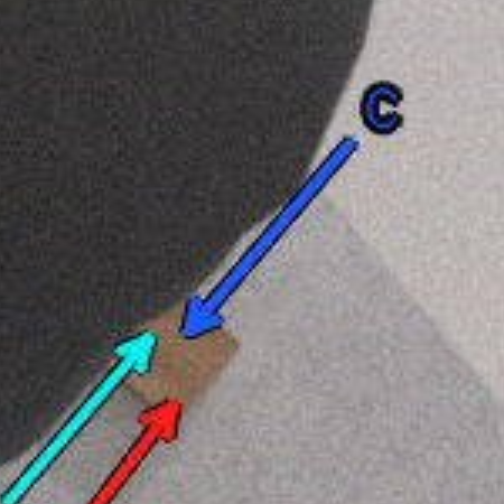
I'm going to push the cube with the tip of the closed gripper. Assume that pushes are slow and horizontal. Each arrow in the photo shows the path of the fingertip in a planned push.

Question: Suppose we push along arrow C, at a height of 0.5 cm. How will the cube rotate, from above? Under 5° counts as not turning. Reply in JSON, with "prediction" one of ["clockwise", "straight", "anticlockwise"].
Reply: {"prediction": "straight"}
